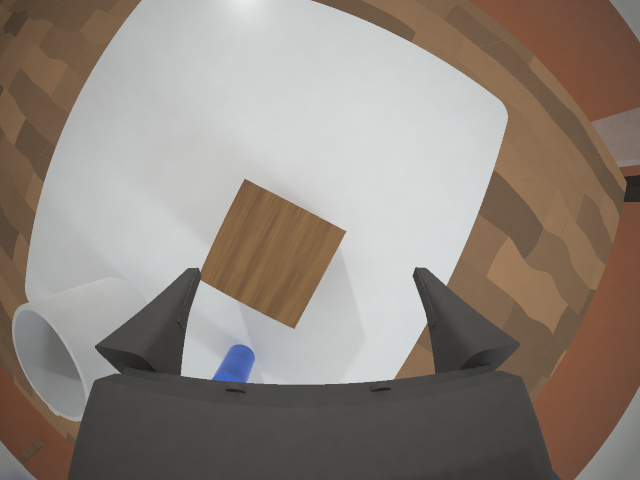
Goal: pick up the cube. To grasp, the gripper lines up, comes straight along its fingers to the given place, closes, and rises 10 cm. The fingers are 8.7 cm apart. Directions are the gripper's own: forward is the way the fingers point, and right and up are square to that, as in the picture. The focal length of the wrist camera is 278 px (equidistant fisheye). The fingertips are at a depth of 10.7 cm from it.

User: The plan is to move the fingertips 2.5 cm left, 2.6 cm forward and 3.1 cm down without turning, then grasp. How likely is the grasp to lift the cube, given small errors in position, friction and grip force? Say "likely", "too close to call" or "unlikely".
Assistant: too close to call

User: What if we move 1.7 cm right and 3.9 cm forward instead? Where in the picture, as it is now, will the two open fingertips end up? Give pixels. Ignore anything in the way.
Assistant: (253, 217) and (421, 218)

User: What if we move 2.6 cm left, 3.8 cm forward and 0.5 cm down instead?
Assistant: (178, 226) and (341, 225)

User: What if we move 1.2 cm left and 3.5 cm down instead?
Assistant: (197, 320) and (371, 322)

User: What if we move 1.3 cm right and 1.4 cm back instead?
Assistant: (223, 299) and (452, 294)

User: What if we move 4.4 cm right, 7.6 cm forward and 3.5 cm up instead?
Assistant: (308, 127) and (452, 138)

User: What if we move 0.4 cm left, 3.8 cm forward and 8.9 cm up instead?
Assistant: (187, 33) and (411, 32)

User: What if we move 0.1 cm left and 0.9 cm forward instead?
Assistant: (203, 256) and (405, 256)
